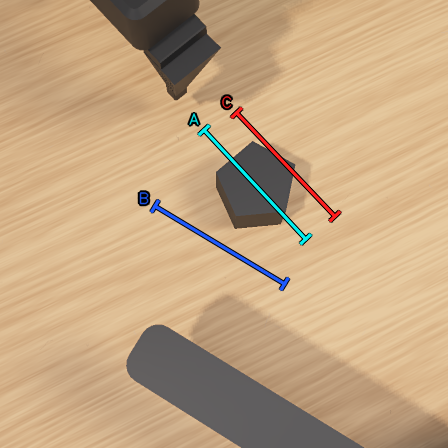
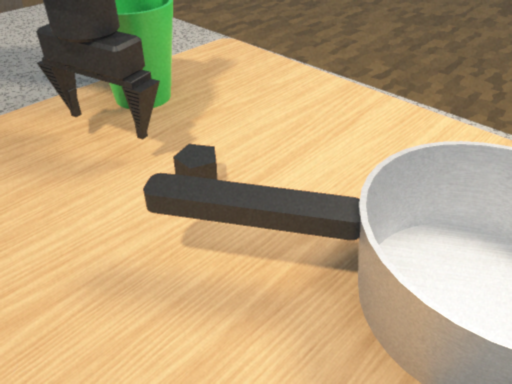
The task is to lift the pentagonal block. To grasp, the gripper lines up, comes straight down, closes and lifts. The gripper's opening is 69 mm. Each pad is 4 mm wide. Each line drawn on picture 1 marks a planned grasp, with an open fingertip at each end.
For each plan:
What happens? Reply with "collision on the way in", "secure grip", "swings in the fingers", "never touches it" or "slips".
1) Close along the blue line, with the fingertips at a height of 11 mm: never touches it
